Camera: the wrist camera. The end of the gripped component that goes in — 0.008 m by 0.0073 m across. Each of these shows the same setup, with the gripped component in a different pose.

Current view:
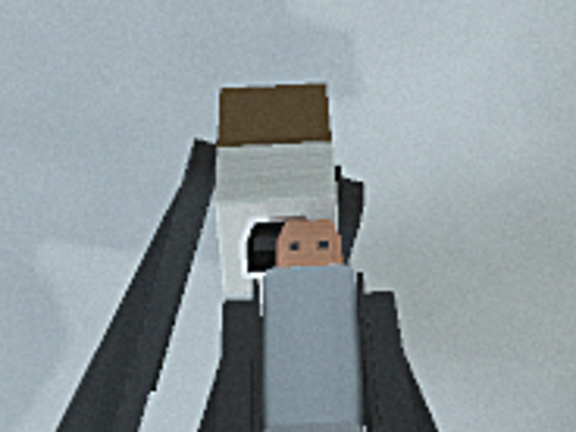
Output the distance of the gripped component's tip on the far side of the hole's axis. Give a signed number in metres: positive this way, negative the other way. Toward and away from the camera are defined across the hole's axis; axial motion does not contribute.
-0.0006
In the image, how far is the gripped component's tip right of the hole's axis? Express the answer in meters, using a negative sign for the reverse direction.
0.0039
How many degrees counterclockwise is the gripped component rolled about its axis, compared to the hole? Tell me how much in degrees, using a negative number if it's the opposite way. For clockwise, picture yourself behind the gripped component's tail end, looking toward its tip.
0
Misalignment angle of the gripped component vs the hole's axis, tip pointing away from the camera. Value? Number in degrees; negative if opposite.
0
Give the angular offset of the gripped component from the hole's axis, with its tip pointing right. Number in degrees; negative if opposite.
1
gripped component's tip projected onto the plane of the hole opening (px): (309, 241)

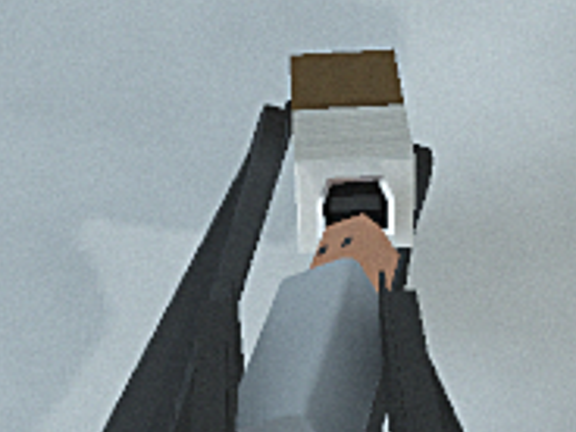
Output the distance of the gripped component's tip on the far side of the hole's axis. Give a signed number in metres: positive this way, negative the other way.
0.0015
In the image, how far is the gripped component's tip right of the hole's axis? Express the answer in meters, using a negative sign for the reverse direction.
-0.0001
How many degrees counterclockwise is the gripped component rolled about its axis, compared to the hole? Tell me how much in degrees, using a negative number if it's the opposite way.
28
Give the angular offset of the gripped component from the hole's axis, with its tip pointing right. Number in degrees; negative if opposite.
15
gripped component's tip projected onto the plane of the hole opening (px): (355, 216)

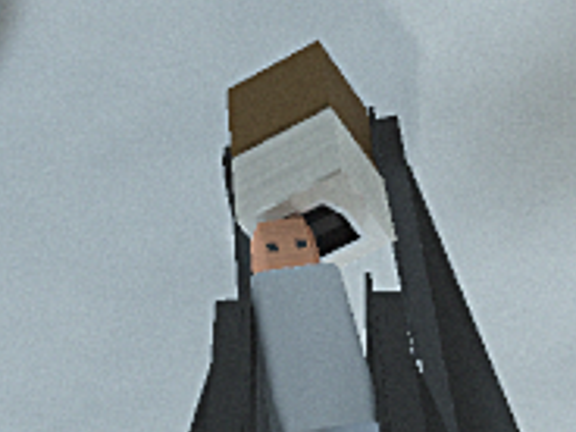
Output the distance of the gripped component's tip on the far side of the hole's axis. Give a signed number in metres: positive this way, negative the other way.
0.0001
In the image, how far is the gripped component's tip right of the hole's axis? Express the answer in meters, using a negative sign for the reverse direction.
-0.0046
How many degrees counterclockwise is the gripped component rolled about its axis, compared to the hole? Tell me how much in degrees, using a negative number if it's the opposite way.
-28
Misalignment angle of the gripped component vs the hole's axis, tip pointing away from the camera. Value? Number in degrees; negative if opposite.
4
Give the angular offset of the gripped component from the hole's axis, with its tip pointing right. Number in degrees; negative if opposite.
-4
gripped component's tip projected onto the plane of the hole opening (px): (281, 238)
